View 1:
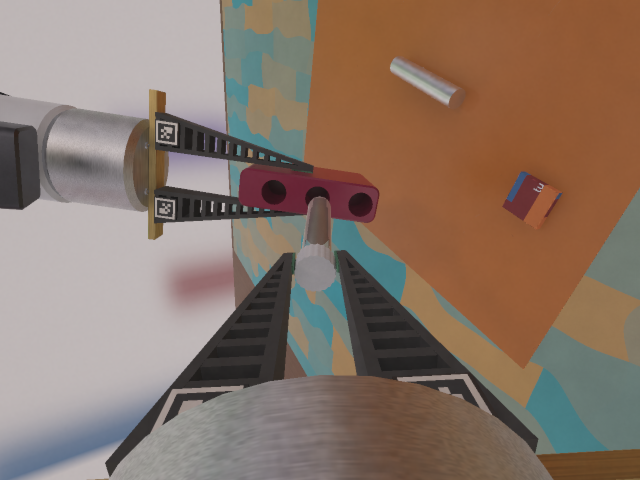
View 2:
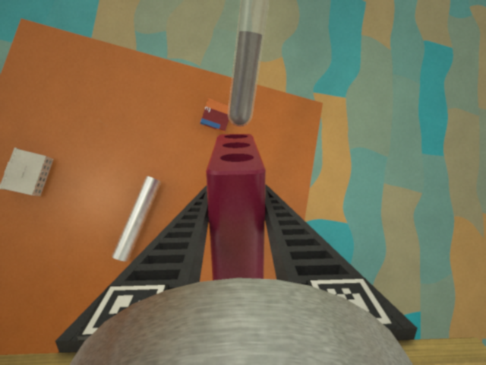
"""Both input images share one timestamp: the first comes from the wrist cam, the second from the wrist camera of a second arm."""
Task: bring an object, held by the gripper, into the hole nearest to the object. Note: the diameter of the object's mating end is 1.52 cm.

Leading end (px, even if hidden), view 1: (319, 204)
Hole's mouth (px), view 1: (317, 198)
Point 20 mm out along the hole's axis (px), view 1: (317, 204)
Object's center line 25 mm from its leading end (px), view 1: (318, 217)
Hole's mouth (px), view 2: (236, 145)
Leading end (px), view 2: (238, 126)
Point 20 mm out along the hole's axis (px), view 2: (235, 112)
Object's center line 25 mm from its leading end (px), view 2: (244, 83)
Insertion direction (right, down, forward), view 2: [0.01, 0.94, 0.34]
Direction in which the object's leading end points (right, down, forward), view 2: [-0.14, 0.93, 0.35]
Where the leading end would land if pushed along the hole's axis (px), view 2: (238, 144)
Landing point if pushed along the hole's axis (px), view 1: (319, 201)
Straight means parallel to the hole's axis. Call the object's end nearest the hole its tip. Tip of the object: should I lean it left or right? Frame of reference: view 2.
Right.
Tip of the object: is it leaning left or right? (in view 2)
Left.
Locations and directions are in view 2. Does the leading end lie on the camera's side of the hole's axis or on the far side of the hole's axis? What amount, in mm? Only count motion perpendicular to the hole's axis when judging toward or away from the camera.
1.6 mm to the far side
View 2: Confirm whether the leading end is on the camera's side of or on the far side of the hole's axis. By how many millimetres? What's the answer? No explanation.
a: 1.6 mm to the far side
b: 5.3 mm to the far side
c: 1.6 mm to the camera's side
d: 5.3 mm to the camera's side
a
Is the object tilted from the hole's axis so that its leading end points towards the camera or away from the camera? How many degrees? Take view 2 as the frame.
1.2° away
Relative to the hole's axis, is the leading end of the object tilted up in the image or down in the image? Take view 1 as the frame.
Up
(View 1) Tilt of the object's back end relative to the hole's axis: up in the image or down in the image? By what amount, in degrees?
8.3° down
